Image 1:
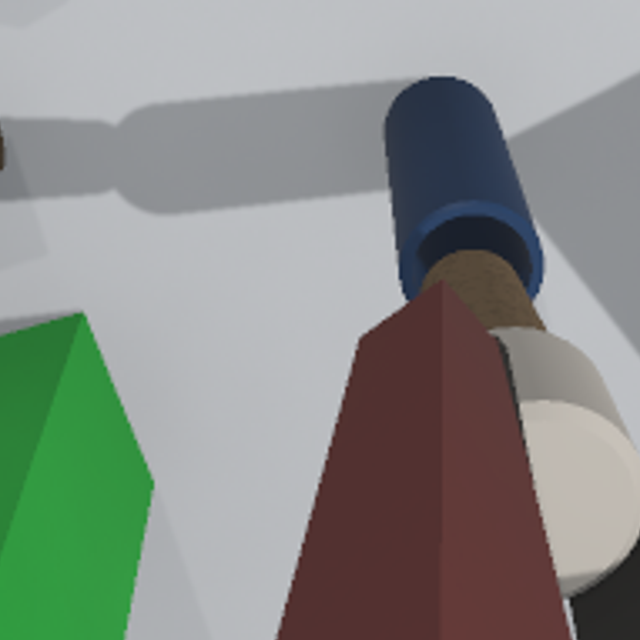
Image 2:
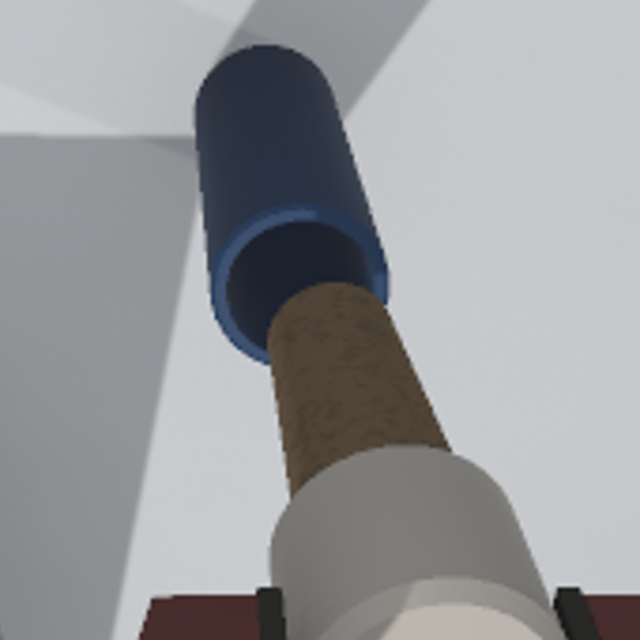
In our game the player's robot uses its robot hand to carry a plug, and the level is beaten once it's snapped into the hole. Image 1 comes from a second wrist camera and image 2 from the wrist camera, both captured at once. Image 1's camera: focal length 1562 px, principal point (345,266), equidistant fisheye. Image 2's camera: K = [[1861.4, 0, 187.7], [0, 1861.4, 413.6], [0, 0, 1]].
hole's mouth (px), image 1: (472,270)
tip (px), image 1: (471,298)
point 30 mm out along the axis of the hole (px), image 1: (503,414)
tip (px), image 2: (330,339)
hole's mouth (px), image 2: (300,290)
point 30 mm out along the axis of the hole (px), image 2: (337,472)
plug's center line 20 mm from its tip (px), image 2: (373,482)
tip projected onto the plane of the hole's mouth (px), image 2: (319,290)
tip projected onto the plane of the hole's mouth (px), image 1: (462,259)
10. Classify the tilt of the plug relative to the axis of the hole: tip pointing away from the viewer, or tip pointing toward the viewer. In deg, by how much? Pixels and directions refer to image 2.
4° toward
